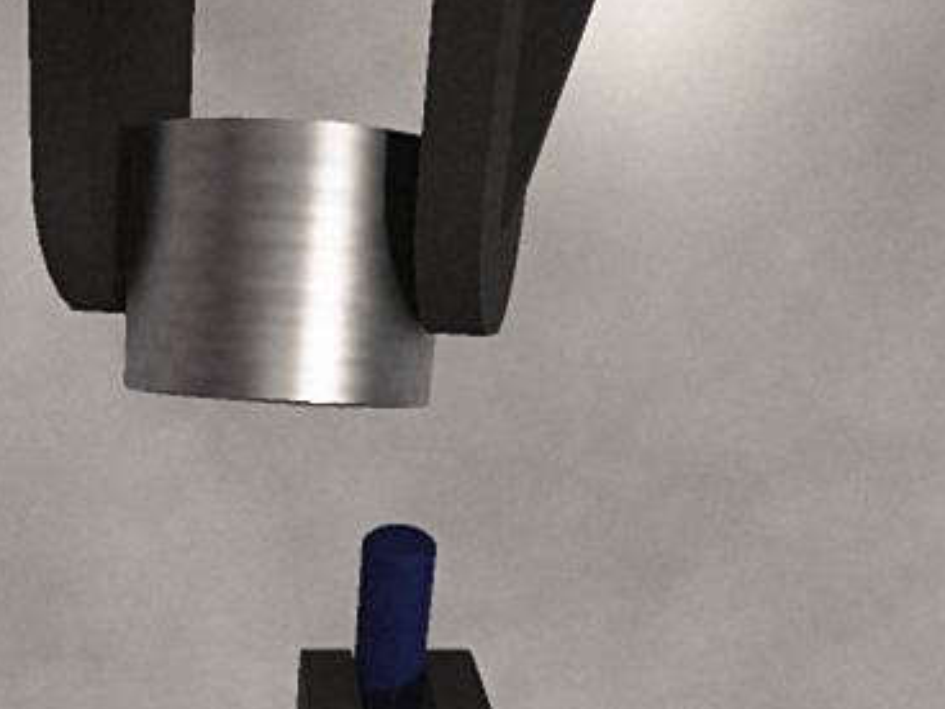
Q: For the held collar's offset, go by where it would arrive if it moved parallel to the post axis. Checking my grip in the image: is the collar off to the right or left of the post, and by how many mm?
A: Left, 11.3 mm

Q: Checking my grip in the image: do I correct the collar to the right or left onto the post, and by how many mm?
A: Right, 11.3 mm

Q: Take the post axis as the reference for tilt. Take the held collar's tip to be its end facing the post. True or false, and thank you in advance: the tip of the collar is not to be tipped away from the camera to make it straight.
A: False

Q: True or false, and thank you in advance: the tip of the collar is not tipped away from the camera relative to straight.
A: True
